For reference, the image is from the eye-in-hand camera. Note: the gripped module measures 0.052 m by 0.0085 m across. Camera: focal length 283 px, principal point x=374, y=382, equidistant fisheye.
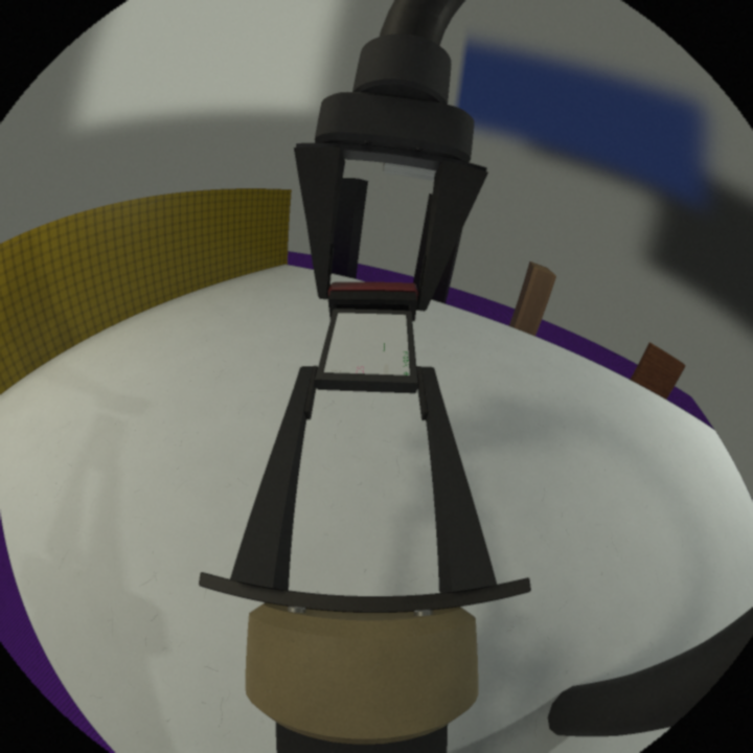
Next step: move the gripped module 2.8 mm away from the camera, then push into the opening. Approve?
Yes. It's already straight, so go ahead.
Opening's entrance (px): x=372, y=310
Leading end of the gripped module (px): x=372, y=314
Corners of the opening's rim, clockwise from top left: x=334, y=304, x=411, y=305, x=409, y=316, x=335, y=315
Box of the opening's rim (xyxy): [334, 304, 411, 316]
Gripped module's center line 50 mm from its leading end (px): x=367, y=368
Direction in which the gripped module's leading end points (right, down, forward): [0.04, -0.75, 0.66]
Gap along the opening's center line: 10.3 mm
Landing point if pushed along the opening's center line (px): x=372, y=306
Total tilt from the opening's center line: 2°
